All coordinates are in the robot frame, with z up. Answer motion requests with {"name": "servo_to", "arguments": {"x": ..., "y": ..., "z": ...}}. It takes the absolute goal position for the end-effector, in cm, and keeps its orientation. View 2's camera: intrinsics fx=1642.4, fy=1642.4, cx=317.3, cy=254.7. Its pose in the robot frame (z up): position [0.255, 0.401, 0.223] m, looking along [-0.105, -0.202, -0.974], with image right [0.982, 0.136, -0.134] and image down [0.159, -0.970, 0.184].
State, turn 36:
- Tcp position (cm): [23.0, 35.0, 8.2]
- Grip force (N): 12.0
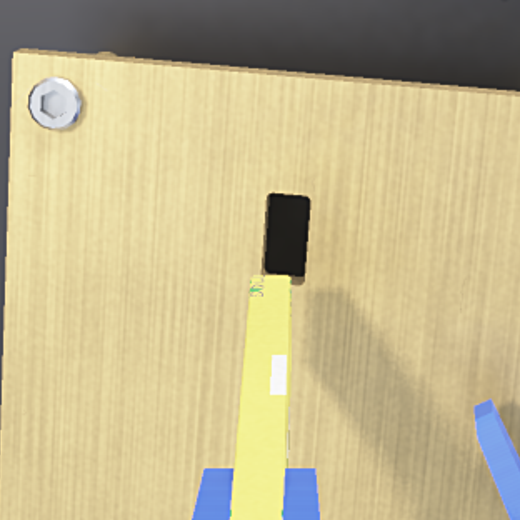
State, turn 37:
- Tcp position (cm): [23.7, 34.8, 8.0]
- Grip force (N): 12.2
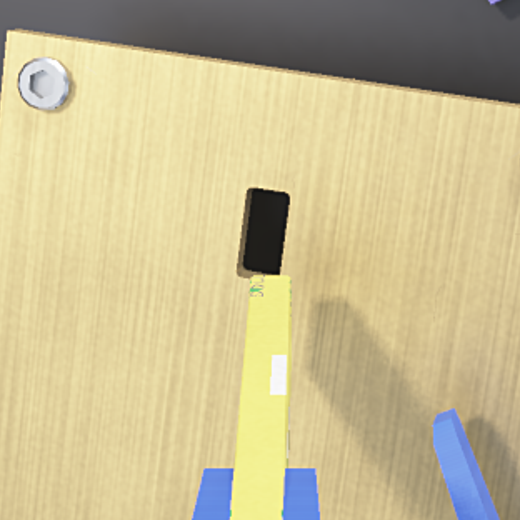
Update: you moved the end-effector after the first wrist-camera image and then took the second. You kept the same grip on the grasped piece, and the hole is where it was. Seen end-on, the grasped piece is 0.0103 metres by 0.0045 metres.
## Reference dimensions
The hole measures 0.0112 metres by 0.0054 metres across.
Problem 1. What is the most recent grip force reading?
12.2 N
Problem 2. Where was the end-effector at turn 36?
[23.0, 35.0, 8.2]
